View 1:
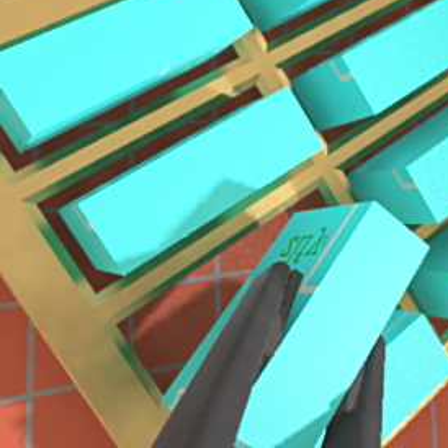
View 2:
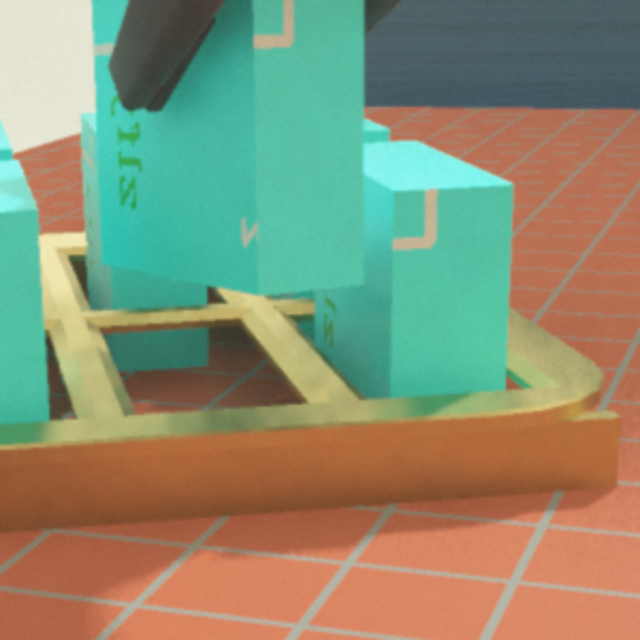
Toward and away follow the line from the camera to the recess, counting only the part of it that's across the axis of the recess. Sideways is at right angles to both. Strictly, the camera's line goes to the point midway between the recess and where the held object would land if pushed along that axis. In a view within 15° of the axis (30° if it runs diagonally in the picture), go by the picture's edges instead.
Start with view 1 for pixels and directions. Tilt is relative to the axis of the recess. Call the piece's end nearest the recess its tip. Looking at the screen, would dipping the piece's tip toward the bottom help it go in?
No
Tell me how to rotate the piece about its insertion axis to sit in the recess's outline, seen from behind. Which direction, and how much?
Clockwise, 20 degrees
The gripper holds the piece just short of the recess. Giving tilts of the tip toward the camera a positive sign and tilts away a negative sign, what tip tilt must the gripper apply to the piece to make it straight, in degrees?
-3°
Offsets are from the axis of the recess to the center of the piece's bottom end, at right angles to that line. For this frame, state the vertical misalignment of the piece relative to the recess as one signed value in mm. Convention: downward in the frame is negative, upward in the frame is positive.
-5.4 mm
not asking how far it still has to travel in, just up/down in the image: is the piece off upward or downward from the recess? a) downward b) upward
a
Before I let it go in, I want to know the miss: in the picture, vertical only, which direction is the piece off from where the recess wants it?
Down
